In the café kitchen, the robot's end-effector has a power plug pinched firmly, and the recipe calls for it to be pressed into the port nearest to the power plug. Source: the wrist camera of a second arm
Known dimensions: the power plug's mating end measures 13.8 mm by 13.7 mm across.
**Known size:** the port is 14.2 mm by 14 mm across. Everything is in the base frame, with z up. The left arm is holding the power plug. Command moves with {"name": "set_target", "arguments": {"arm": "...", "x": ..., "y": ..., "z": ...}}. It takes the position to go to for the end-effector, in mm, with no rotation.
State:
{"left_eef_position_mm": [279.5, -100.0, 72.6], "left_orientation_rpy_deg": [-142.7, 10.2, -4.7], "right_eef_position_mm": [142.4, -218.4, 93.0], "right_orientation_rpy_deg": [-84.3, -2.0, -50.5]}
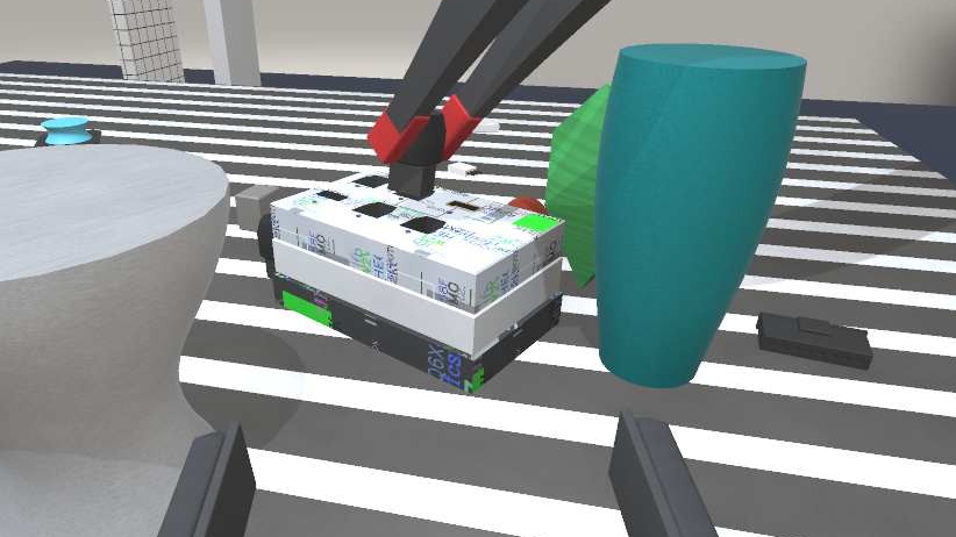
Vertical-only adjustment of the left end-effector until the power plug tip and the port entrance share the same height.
{"name": "set_target", "arguments": {"arm": "left", "x": 279.5, "y": -100.0, "z": 60.0}}

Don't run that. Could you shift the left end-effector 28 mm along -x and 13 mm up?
{"name": "set_target", "arguments": {"arm": "left", "x": 251.5, "y": -100.0, "z": 85.6}}
